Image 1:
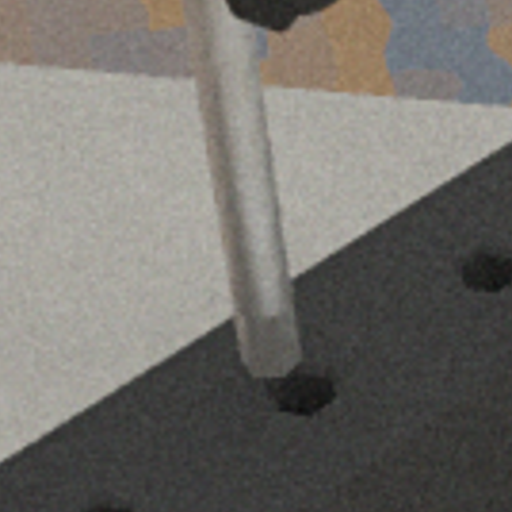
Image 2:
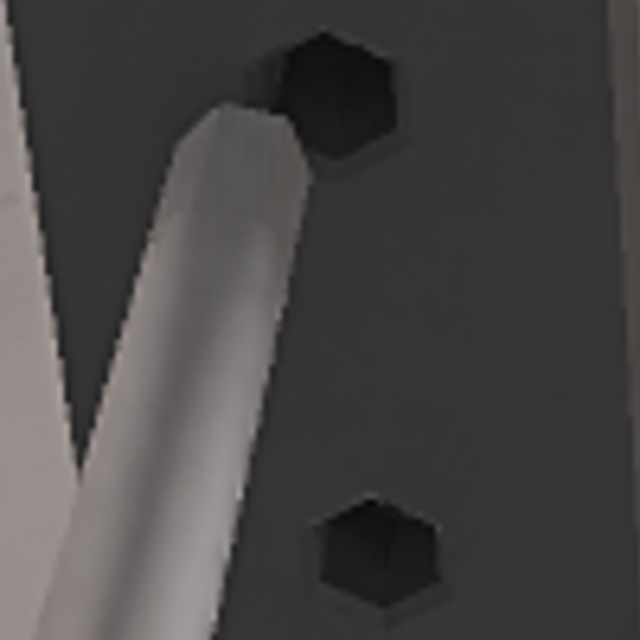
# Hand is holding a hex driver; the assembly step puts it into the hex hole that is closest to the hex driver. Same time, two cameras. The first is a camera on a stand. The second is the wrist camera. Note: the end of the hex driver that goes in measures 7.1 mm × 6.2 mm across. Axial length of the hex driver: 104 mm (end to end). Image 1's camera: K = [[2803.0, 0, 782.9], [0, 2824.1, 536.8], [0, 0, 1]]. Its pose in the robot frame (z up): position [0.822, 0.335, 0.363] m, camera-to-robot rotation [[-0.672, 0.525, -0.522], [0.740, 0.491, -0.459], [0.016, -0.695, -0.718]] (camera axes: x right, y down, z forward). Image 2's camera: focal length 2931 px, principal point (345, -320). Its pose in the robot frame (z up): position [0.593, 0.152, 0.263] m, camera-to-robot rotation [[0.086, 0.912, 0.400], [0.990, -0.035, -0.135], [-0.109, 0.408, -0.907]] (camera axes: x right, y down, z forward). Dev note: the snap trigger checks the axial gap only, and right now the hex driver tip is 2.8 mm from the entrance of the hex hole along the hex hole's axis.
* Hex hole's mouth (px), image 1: (304, 390)
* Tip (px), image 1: (271, 361)
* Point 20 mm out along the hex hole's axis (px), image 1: (286, 261)
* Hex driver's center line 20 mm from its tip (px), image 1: (251, 231)
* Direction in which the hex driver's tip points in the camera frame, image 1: [-0.02, 0.70, 0.72]
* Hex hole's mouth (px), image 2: (328, 105)
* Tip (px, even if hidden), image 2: (245, 154)
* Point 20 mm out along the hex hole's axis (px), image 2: (279, 337)
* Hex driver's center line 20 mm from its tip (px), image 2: (184, 396)
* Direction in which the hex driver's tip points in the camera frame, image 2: [0.11, -0.41, 0.91]
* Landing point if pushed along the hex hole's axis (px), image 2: (252, 125)
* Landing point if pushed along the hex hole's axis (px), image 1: (274, 378)
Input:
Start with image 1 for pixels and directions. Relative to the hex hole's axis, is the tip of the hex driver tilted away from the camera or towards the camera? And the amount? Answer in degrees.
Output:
0 deg
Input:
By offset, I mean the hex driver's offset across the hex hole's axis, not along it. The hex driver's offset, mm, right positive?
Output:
-3.4 mm
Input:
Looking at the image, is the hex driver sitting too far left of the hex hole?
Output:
Yes
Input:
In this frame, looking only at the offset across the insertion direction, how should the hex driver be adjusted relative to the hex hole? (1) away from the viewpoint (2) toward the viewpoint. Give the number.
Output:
2
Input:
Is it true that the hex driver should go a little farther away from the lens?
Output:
No
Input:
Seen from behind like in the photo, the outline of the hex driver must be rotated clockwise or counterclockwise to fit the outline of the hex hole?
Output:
clockwise
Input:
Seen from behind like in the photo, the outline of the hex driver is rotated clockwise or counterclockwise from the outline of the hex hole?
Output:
counterclockwise
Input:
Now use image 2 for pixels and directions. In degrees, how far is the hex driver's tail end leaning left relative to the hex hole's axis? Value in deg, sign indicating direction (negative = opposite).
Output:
0
